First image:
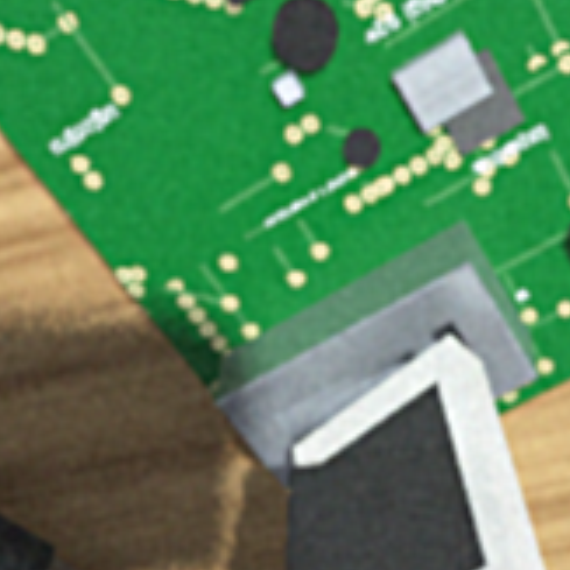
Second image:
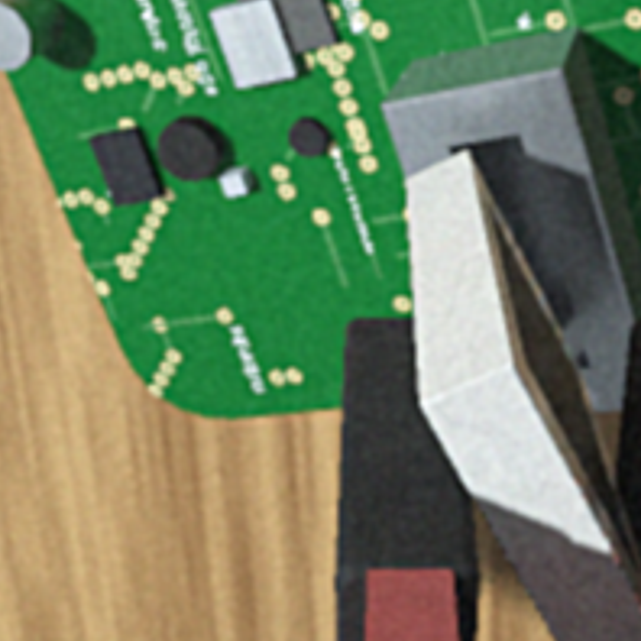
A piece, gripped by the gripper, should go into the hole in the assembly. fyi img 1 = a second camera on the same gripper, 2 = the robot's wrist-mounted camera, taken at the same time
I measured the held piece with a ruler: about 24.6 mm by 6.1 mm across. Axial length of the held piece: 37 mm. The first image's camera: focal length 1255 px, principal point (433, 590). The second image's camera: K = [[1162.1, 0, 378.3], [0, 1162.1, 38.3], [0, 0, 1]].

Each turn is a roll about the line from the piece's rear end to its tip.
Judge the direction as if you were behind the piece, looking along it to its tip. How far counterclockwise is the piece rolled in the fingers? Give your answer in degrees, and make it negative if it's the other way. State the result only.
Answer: 27
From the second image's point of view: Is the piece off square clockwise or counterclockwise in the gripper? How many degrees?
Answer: Counterclockwise, 27°
